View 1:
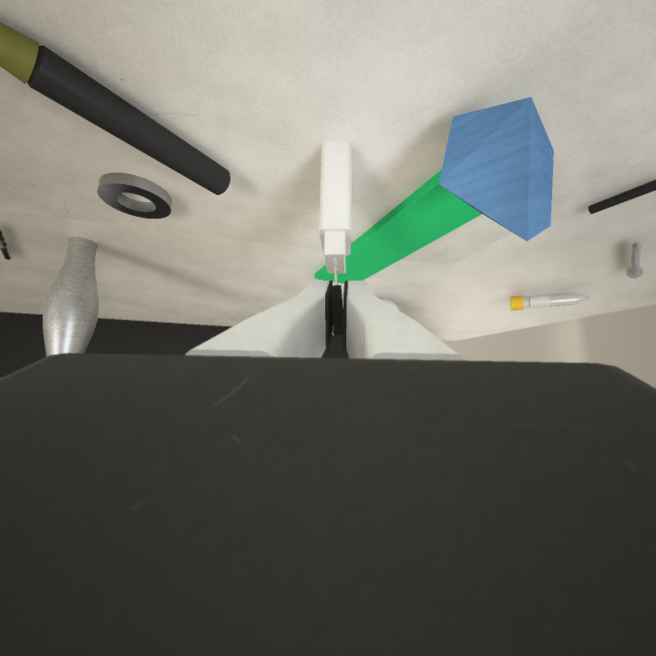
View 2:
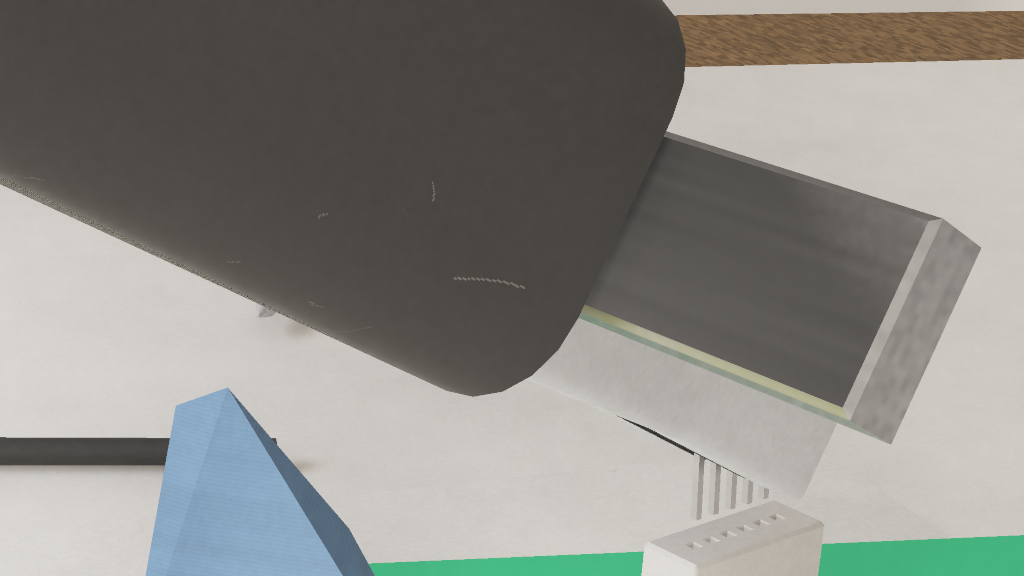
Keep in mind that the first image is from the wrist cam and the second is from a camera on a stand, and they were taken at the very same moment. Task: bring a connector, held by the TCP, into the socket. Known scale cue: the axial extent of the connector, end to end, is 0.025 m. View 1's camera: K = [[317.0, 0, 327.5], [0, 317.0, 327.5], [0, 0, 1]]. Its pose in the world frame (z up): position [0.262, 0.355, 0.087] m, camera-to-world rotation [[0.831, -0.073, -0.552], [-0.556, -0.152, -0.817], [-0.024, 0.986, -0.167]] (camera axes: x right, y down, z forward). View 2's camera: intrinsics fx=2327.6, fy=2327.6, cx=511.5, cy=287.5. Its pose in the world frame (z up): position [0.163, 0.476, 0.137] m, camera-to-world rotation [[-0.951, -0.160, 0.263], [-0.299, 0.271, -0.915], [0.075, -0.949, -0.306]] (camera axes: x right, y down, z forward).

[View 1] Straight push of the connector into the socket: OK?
No. Swing the connector's rear end 4° left, pivoting on its tip. Then guide it straight in.
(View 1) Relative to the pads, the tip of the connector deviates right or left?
left
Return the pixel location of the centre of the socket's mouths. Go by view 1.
(335, 264)
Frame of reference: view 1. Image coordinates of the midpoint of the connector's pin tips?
(335, 272)
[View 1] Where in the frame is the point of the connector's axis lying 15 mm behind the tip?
(338, 310)
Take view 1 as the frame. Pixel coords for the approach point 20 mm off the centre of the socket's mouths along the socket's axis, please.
(334, 316)
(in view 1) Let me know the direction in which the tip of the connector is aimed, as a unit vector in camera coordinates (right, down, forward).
[-0.05, -0.98, 0.16]
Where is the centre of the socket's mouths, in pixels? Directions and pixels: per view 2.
(736, 531)
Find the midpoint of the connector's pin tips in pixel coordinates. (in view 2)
(738, 505)
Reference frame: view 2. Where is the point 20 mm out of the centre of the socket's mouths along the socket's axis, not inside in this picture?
(757, 346)
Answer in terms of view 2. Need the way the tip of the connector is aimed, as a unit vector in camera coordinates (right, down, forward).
[-0.03, 0.97, 0.25]
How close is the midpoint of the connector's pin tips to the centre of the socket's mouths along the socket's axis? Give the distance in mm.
3 mm
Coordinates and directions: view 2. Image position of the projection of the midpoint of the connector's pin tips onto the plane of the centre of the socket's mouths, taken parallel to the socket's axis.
(735, 530)
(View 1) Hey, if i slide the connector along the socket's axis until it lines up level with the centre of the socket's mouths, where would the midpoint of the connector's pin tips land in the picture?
(335, 264)
